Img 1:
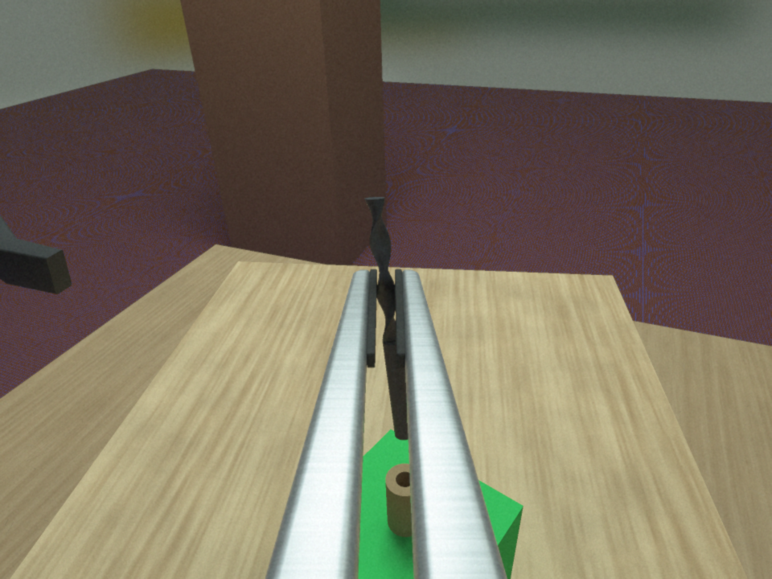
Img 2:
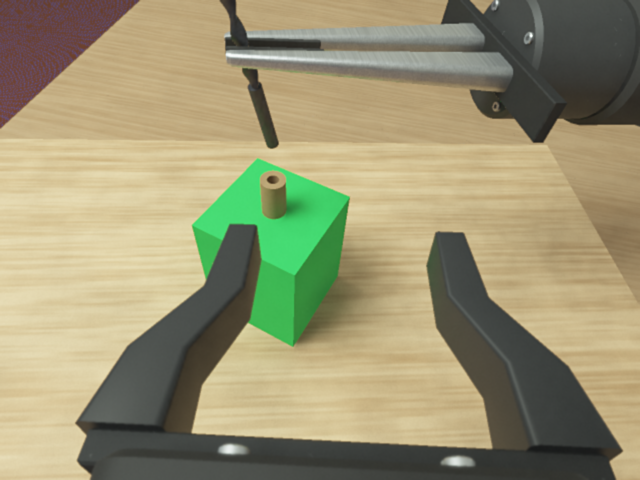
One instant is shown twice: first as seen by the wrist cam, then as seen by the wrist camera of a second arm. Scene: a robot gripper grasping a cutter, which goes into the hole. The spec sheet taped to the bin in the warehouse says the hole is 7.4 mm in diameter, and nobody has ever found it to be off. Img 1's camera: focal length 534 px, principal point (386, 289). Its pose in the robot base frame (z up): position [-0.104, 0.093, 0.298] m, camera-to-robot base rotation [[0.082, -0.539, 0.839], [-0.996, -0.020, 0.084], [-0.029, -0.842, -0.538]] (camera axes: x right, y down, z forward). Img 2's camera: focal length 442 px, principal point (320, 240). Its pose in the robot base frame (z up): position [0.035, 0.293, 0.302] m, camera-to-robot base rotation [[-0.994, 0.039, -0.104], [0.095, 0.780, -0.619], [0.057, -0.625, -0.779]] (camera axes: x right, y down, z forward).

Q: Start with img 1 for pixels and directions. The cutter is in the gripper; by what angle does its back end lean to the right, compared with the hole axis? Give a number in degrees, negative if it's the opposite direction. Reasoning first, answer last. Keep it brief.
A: Leading end at (404, 435)
50 mm back along its center line: (388, 312)
If it were straight, that would be at (402, 327)
The difference has a component of 13.9 px to the left
At about 3.05 px/mm, that's 13.9 / 3.05 = 4.6 mm
Its back end leans asin(4.6 / 50) = 5° that way, so its leading end points to the right
Answer: -5
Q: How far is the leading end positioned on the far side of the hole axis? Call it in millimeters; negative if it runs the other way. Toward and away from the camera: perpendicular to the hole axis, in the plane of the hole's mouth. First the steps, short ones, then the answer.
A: Img 1: leading end at (404, 435), hole at (404, 479)
Img 2: leading end at (273, 145), hole at (273, 179)
Let g be the gap along the axis, d the offset away from img 1's camera, and s the offset to the right in img 1
s ≈ 0.0 mm
In img 1 it looks 15.2 mm out along the axis: 0.61 g + 0.79 d = 15.2
In img 2 it looks 0.7 mm across the axis (right is positive): -1.0 d - 0.07 s = 0.7
Solving: g = 25.8 mm, d = -0.7 mm
Answer: -0.7
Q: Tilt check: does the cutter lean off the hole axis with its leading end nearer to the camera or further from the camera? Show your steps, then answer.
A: If it were straight, the cutter would be seen about 42° from end-on
It's seen about 54° from end-on
Its back end leans 54 - 42 = 12° further from the camera, so its leading end points nearer to the camera
Answer: nearer
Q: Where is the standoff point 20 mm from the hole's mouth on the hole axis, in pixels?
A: (404, 444)
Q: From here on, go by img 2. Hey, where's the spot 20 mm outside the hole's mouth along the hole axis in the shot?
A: (272, 153)
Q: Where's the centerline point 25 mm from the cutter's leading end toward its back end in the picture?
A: (261, 109)
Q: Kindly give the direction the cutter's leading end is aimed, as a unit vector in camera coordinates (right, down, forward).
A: [0.13, 0.52, 0.84]
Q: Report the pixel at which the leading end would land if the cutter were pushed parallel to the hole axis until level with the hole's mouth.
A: (274, 179)
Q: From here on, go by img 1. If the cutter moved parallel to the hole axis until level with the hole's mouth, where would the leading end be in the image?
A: (404, 480)
